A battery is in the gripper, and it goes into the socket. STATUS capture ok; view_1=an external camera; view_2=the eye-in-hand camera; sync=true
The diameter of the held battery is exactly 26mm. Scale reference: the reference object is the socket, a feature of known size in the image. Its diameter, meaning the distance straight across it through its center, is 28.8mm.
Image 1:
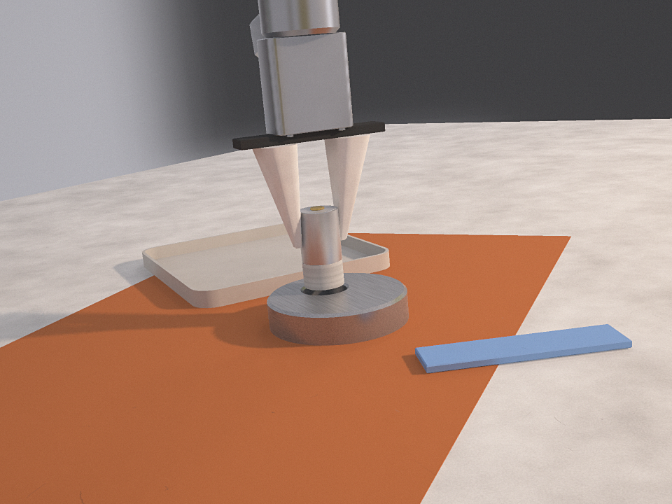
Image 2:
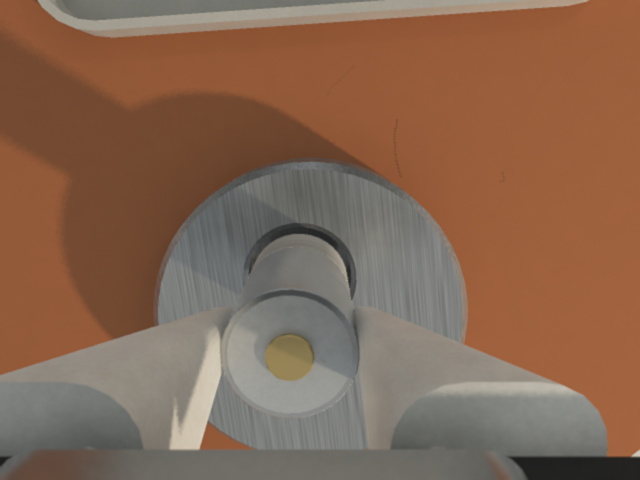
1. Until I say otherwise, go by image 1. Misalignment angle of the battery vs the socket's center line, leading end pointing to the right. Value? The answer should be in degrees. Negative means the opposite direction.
0
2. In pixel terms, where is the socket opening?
[324, 287]
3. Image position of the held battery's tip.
[324, 284]
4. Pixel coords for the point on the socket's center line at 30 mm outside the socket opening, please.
[320, 243]
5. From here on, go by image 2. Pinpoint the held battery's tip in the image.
[299, 280]
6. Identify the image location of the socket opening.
[299, 278]
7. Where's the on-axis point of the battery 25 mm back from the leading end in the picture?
[295, 310]
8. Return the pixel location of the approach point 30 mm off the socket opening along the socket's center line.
[295, 316]
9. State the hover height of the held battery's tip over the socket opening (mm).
2
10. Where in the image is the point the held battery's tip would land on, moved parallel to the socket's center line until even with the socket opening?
[299, 277]
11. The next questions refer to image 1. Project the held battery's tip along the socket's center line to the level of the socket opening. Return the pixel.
[324, 287]
